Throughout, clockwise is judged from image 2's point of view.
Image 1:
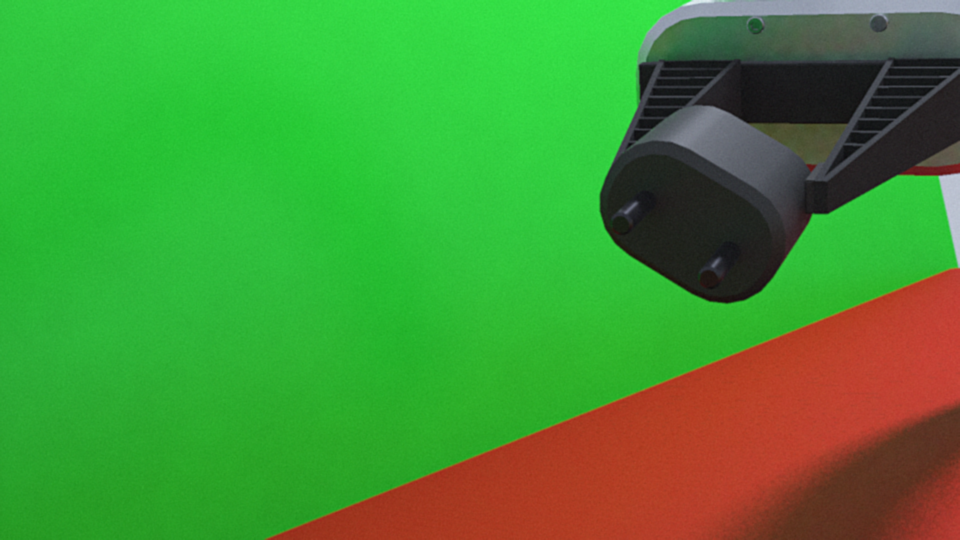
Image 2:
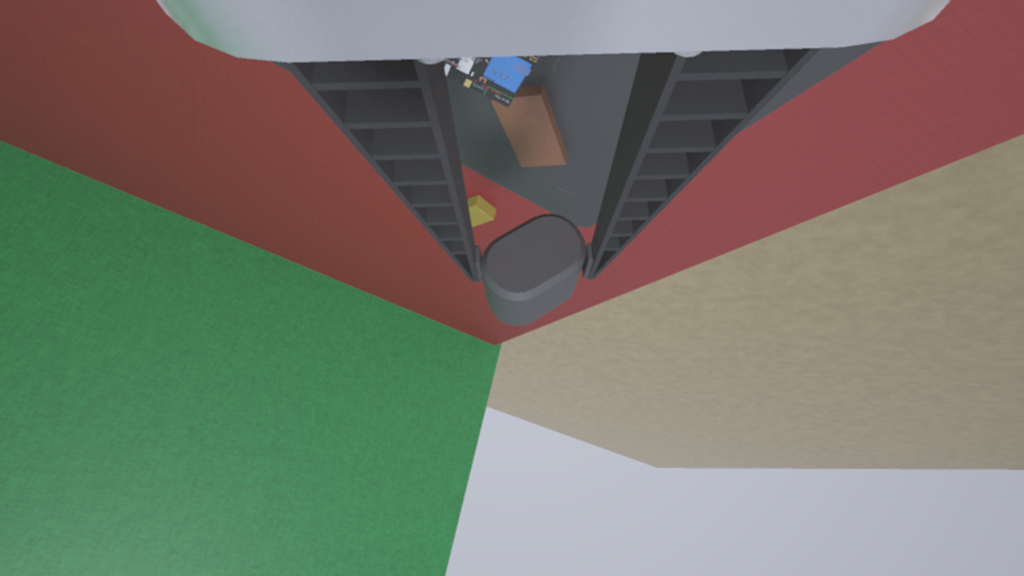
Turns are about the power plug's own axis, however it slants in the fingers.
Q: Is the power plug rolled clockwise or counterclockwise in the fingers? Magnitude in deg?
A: 30.6° counterclockwise

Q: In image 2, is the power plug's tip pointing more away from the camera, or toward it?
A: away
